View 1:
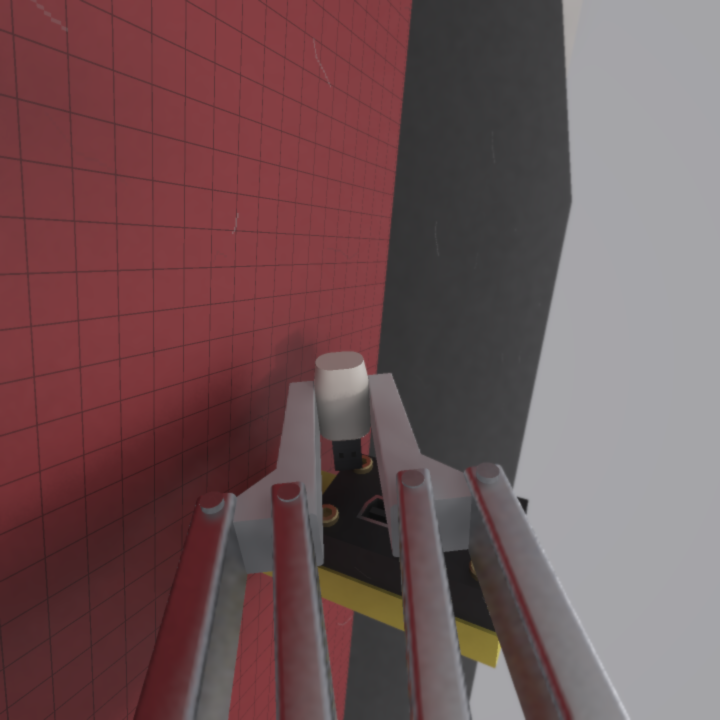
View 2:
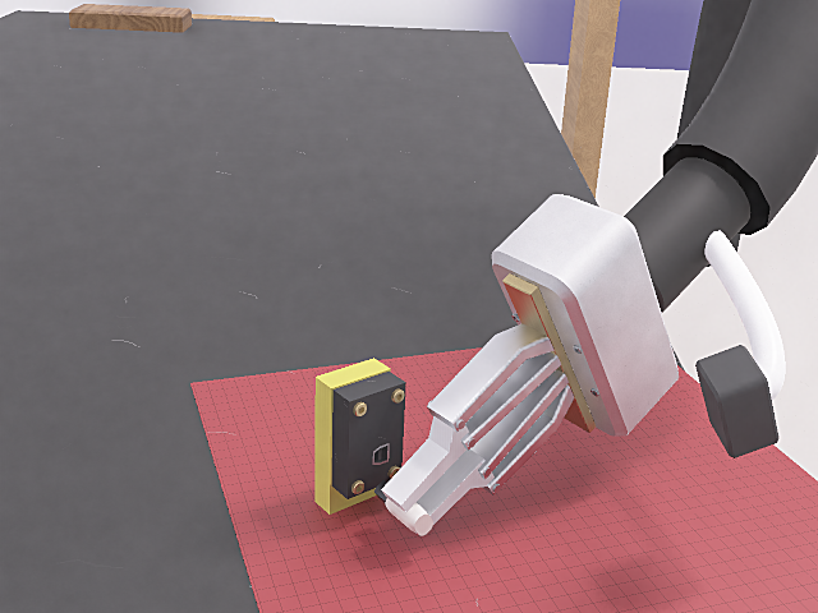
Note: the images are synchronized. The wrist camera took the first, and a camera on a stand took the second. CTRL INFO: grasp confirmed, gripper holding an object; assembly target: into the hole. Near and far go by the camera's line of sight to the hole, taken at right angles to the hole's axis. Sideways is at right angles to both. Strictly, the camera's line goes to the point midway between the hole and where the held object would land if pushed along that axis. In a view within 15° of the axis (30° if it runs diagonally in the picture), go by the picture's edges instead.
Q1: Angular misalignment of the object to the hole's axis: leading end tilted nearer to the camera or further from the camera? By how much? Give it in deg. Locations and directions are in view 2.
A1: further, 0.6°
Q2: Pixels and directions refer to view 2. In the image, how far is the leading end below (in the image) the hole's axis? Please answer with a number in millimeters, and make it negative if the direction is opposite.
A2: 13.0
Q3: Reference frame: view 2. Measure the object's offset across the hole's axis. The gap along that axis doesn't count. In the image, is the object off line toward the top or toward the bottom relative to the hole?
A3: Toward the bottom
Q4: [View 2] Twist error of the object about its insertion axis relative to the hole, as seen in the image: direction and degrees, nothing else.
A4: counterclockwise 30.8°
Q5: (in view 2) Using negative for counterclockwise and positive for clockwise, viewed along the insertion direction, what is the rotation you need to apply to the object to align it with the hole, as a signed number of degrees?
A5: +30.8°
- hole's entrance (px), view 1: (381, 510)
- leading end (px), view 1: (348, 462)
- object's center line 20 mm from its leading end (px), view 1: (343, 405)
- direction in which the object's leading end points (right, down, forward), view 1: [0.06, 0.87, 0.49]
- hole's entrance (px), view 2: (380, 455)
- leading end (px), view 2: (381, 489)
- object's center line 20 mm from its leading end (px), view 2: (405, 509)
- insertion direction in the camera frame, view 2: [-0.62, -0.35, 0.70]
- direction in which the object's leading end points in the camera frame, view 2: [-0.60, -0.36, 0.71]
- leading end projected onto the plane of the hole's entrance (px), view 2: (370, 480)
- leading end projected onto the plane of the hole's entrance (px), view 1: (350, 484)
